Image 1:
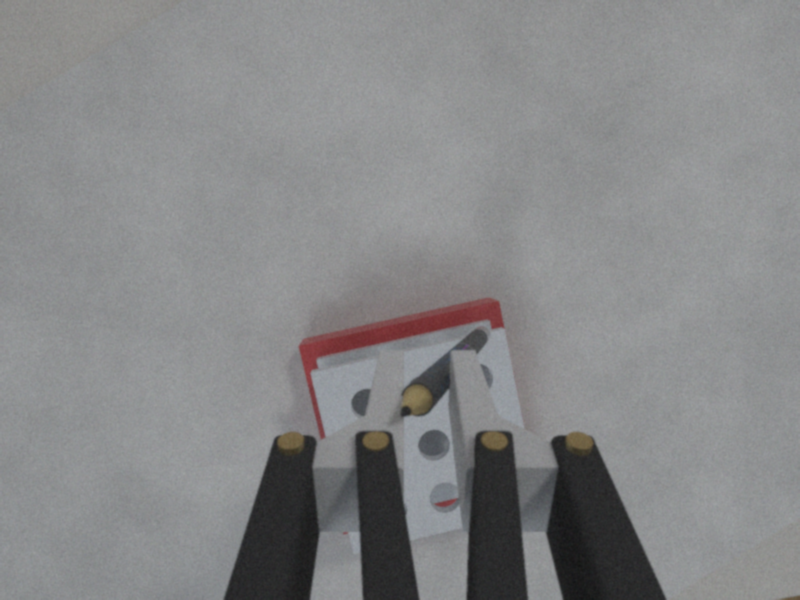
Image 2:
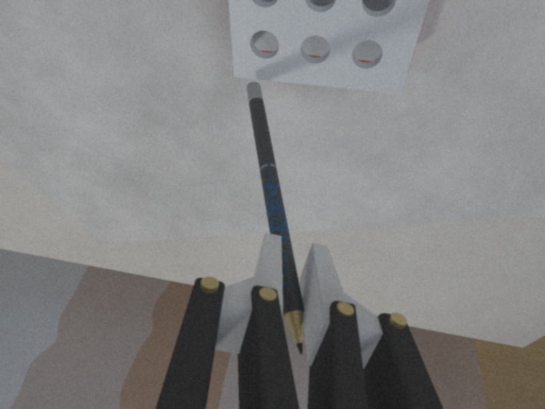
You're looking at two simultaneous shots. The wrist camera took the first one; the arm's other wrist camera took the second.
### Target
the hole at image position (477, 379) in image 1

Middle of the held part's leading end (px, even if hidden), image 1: (482, 334)
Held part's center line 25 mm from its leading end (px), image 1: (473, 342)
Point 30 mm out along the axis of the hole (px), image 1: (493, 398)
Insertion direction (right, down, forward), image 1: [-0.07, -0.09, 0.99]
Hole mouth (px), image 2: (264, 45)
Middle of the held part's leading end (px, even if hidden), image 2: (253, 86)
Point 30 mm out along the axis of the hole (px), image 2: (251, 82)
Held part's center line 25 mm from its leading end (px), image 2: (259, 122)
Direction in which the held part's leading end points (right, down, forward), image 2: [-0.15, -0.82, 0.55]
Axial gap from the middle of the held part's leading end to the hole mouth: 4.9 mm
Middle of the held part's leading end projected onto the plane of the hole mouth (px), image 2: (255, 80)
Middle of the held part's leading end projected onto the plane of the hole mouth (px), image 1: (479, 332)
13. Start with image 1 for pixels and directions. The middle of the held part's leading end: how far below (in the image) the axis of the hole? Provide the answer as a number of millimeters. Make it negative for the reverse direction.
-19.2
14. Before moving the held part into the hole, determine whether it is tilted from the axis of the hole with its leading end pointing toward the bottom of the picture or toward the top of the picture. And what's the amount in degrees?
1° down
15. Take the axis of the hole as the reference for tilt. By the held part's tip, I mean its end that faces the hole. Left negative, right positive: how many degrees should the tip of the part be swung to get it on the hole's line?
-19°
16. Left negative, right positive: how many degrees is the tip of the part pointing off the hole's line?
19°
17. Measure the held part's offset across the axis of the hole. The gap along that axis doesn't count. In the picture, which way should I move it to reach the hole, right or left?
left
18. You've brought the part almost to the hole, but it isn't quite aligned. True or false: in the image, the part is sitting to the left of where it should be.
False
